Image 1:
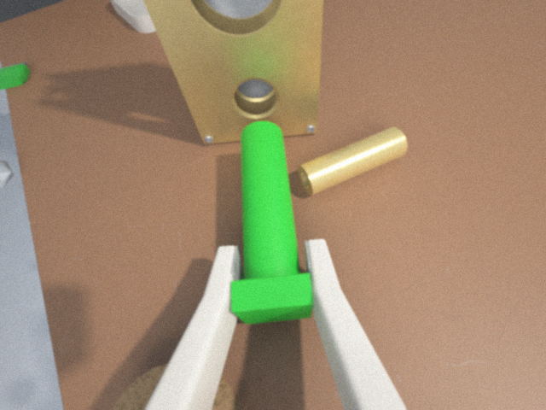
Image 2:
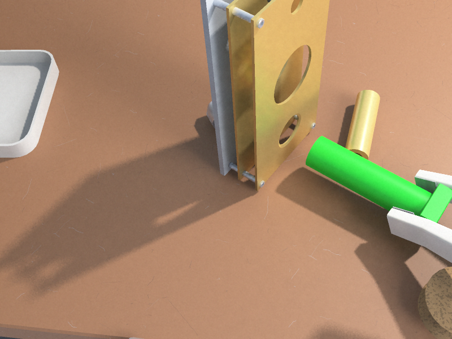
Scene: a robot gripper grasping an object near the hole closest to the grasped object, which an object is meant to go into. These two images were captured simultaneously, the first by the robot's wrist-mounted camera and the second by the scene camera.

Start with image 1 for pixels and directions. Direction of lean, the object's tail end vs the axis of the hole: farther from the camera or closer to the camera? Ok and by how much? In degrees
Farther, 1°
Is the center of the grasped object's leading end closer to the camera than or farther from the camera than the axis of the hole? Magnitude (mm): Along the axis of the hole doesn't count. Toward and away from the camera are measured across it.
Farther, 11.7 mm
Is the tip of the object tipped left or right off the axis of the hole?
Left
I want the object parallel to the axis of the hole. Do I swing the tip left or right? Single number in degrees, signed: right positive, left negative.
2
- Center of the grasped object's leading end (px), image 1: (261, 137)
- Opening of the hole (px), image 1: (255, 99)
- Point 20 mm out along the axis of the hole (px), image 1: (255, 119)
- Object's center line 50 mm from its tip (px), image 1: (266, 199)
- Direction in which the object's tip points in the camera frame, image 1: [-0.08, -0.85, 0.52]
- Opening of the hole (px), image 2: (289, 130)
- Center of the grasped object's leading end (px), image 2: (314, 150)
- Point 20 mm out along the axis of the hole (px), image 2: (309, 141)
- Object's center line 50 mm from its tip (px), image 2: (366, 178)
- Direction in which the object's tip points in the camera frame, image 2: [-0.81, -0.48, 0.35]
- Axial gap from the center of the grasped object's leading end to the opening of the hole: 24.3 mm
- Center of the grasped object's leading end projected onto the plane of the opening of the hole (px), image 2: (291, 137)
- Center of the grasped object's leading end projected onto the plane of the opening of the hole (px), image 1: (261, 113)
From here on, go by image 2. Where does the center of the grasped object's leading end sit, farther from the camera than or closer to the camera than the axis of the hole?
Farther
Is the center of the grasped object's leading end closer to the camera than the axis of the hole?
No
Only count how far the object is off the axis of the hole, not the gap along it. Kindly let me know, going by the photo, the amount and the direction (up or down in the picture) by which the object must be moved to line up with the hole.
Up, 4.7 mm
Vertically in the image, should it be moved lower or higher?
Higher
